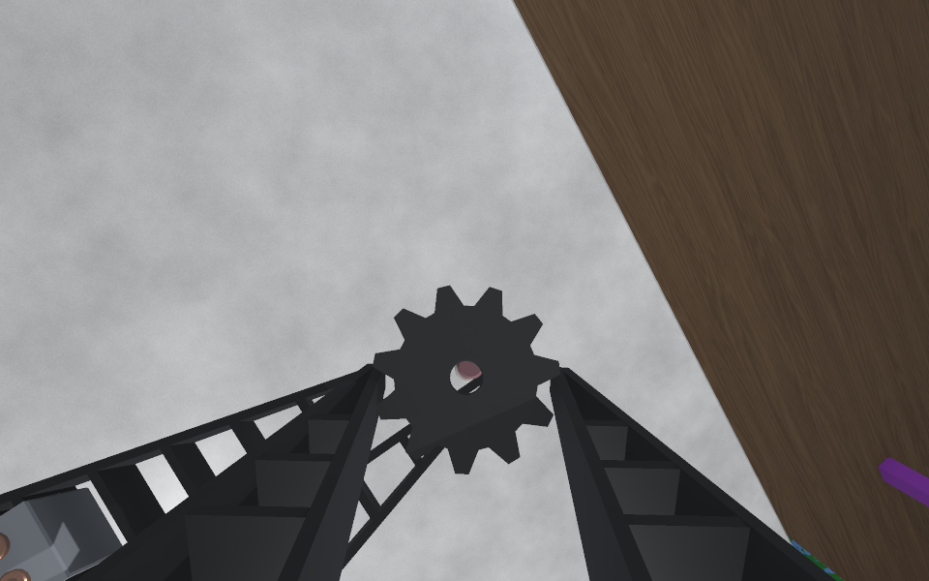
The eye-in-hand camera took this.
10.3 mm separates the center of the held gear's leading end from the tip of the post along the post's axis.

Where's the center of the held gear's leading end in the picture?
(466, 377)

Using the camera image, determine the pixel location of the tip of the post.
(470, 365)

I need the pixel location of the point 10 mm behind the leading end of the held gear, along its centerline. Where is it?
(466, 377)

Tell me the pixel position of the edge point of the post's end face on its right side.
(481, 365)

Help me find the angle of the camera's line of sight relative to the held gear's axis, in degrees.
0 degrees

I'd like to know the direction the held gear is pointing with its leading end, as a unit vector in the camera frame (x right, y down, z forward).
[0.00, 0.13, 0.99]

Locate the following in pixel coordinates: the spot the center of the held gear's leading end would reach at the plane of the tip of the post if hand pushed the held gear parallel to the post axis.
(466, 377)

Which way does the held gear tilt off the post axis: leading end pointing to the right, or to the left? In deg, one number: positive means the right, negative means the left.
0

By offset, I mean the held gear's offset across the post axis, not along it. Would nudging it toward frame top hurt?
No

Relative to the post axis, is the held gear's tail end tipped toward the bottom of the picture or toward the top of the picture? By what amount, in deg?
0 degrees
